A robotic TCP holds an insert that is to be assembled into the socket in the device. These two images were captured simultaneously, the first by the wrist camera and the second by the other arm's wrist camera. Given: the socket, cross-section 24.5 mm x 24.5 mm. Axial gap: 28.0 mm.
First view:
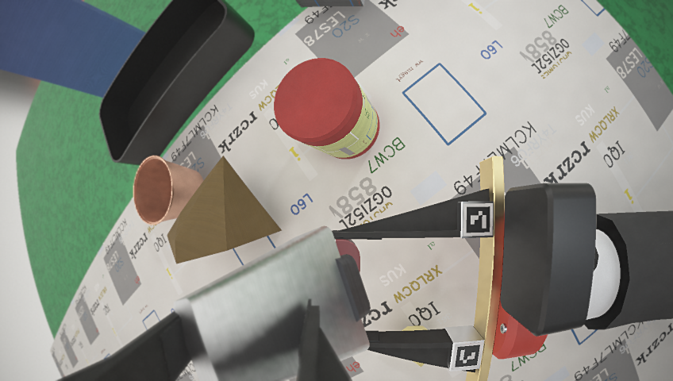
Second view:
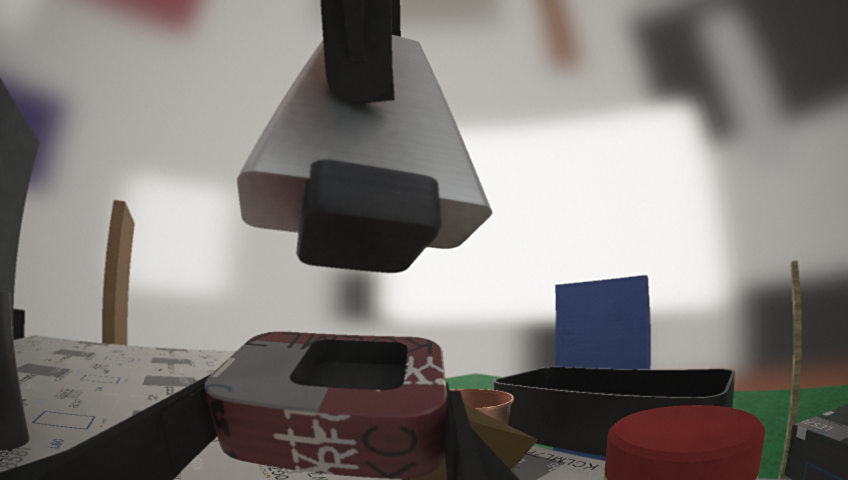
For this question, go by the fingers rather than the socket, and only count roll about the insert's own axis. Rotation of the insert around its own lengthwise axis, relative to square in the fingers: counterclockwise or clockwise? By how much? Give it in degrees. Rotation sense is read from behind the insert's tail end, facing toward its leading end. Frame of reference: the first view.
Counterclockwise, 22.4 degrees
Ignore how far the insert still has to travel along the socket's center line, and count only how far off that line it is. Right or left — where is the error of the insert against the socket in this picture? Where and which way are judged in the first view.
Right
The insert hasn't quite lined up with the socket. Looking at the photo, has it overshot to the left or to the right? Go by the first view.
It has overshot to the right.
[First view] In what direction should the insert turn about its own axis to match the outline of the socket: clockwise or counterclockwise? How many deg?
Clockwise, 21.2 degrees
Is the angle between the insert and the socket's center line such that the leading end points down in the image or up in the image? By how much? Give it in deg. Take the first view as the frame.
Up, 2.9 degrees
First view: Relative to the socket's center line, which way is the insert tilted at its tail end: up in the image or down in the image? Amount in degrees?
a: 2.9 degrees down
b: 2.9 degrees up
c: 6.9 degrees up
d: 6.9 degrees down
a
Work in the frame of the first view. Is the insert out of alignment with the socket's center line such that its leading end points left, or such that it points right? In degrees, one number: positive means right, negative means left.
+34.0
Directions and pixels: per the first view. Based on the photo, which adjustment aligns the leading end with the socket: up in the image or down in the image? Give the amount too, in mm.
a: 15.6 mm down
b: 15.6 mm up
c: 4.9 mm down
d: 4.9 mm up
c
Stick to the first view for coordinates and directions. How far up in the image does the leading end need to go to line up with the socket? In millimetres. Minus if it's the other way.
-4.9
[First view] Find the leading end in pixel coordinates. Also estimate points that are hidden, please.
(338, 288)
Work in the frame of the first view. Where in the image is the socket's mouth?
(315, 283)
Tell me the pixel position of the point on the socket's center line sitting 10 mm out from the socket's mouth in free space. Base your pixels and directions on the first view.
(314, 288)
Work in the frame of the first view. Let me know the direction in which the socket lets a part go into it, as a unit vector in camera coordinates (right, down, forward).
[-0.01, 0.05, 1.00]
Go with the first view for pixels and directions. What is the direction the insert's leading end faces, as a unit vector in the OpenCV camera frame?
[0.55, -0.01, 0.83]
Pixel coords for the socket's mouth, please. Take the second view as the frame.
(352, 361)
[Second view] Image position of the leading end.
(362, 247)
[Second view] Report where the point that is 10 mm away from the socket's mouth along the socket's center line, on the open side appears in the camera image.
(350, 321)
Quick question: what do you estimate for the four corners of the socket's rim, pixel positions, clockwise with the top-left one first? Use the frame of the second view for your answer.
(315, 338), (408, 342), (403, 390), (284, 383)
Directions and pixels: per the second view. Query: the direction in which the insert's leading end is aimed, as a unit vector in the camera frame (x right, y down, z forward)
[0.04, 0.90, -0.44]
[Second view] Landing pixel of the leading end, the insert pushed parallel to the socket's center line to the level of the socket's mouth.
(367, 384)
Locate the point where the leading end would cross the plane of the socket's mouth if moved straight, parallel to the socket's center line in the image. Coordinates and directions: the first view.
(337, 273)
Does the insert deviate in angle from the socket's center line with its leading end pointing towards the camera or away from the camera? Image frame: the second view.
Towards
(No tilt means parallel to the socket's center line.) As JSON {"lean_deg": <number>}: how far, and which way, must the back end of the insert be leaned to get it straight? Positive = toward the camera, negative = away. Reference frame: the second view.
{"lean_deg": 34.1}
